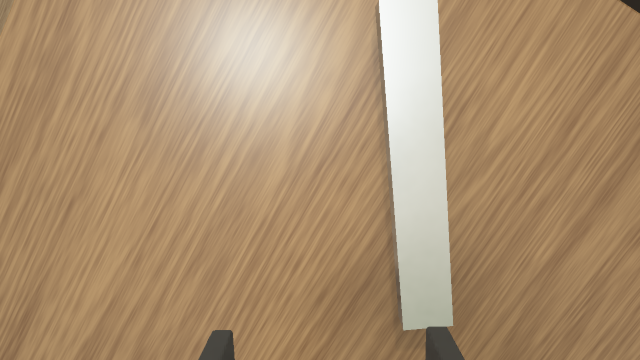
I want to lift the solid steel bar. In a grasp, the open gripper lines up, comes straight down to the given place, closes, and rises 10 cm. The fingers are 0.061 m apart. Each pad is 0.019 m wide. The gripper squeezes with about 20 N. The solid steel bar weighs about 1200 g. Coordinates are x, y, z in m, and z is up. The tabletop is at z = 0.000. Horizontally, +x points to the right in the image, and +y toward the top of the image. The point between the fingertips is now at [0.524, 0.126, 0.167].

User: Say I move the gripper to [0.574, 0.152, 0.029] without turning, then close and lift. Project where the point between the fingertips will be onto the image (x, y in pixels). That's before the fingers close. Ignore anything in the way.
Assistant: [403, 188]

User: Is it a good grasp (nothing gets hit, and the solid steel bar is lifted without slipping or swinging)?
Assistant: No.
